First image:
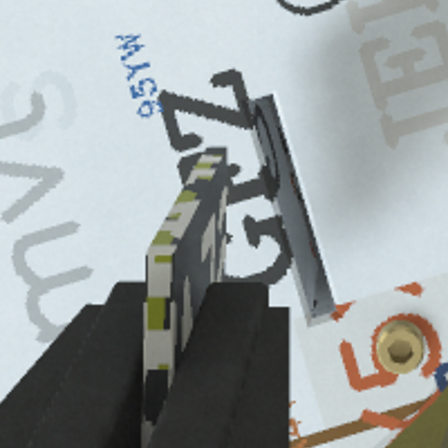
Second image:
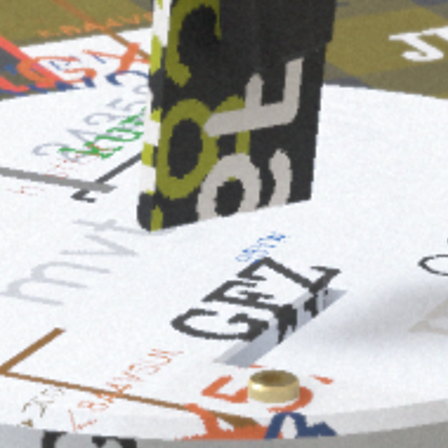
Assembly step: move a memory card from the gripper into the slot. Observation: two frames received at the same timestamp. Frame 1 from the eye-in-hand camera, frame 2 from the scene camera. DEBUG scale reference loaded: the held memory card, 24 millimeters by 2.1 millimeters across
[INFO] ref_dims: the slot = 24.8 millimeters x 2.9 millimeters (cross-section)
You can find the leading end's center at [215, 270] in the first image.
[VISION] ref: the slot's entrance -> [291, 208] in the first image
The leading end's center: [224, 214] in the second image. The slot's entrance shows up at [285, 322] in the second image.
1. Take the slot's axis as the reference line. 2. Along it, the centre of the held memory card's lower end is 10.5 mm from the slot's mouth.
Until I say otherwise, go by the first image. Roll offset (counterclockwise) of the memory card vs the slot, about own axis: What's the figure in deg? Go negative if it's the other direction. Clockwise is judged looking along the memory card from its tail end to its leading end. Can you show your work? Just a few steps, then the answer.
Across its leading end, its midline runs from [204, 270] to [225, 270]
Matched to the slot, that would run from [205, 274] to [225, 267]
So it's rolled about 17° clockwise
Final answer: -17
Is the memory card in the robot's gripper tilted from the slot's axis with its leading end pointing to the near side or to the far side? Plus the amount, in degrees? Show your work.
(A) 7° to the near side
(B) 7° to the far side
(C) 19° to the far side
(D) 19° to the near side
Leading end at [215, 270]
10 mm back along its center line: [200, 309]
If it were straight, that would be at [199, 323]
The difference has a component of 13.1 px to the near side
At about 11.04 px/mm, that's 13.1 / 11.04 = 1.2 mm
Its tail end leans asin(1.2 / 10) = 7° that way, so its leading end points to the far side
Final answer: B
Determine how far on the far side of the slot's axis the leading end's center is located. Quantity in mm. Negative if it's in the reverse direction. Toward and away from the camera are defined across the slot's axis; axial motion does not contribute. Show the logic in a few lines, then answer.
The first image: leading end at [215, 270], slot at [291, 208]
The second image: leading end at [224, 214], slot at [285, 322]
Let g be the gap along the axis, d the offset away from the first image's camera, and s the offset to the right in the first image
s ≈ -6.2 mm
In the first image it looks 6.9 mm out along the axis: 0.39 g + 0.92 d + 0.05 s = 6.9
In the second image it looks 11.0 mm out along the axis: 0.93 g - 0.2 d - 0.3 s = 11.0
Solving: g = 10.6 mm, d = 3.4 mm
Final answer: 3.4
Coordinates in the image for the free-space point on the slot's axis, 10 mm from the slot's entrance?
[283, 250]
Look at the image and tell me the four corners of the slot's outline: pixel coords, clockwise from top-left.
[246, 103], [272, 95], [336, 313], [311, 321]
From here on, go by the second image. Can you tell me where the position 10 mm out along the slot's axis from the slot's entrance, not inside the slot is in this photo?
[286, 230]
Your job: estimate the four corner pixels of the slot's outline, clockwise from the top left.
[218, 361], [324, 281], [349, 286], [244, 365]
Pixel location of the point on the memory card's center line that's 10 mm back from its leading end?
[233, 118]
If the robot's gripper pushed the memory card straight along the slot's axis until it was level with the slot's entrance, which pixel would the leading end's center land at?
[224, 310]
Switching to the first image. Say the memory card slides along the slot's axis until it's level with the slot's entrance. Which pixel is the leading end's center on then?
[229, 224]
